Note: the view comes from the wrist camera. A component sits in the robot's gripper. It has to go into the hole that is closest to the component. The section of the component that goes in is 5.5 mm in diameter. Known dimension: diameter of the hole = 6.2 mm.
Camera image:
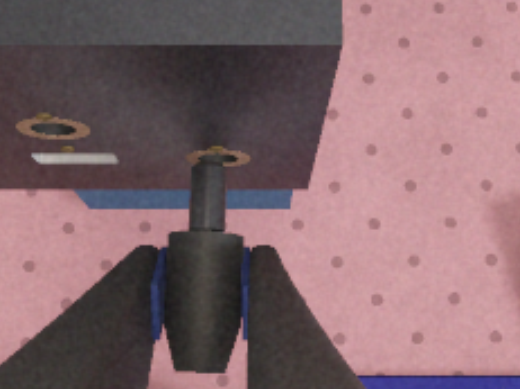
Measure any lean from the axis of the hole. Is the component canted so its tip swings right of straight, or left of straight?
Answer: Right
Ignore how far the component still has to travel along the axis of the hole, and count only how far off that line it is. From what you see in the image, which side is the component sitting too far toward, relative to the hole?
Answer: The left
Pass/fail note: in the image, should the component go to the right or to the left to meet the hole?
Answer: To the right
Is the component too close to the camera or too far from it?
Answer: Too close
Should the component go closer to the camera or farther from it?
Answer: Farther
